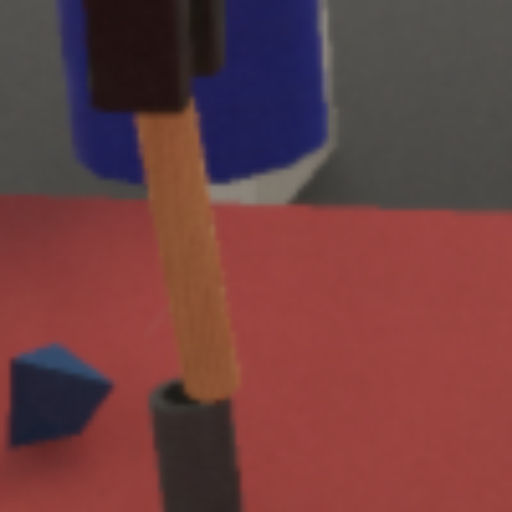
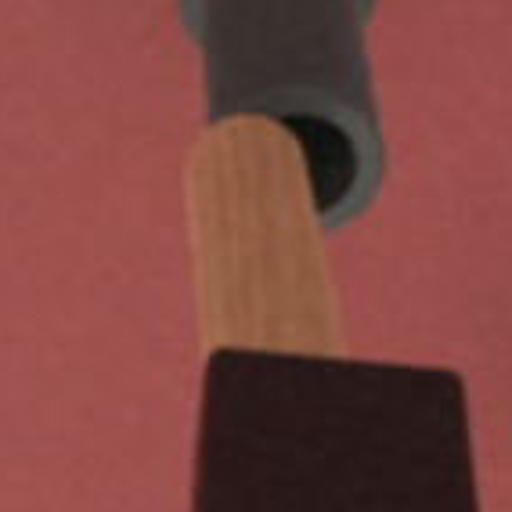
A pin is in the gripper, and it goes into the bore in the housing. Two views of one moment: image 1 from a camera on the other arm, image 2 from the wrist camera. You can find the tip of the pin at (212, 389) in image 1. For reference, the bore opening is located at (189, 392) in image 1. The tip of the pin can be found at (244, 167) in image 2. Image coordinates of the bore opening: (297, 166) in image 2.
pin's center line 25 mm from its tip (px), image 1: (191, 266)
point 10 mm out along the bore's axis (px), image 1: (183, 339)
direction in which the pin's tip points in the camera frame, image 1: [0.09, 0.88, 0.46]
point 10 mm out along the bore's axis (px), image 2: (306, 238)
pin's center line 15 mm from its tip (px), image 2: (257, 247)
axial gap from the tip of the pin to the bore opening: 0.8 mm
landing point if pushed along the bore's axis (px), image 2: (243, 161)
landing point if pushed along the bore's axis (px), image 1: (213, 393)
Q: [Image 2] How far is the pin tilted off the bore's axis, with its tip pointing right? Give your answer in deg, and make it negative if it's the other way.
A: -2
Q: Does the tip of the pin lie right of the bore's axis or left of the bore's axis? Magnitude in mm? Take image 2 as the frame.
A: 4.3 mm left
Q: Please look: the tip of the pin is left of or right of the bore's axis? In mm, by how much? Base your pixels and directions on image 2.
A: 4.3 mm left
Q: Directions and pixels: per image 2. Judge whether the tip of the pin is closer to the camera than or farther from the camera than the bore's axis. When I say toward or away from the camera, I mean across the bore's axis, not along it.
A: closer
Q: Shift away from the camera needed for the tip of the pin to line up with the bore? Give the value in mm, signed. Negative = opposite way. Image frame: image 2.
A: 1.0
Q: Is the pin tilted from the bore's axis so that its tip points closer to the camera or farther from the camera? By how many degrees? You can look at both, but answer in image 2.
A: 10 deg farther
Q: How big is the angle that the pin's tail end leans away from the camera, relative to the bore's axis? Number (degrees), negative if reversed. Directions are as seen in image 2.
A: -10
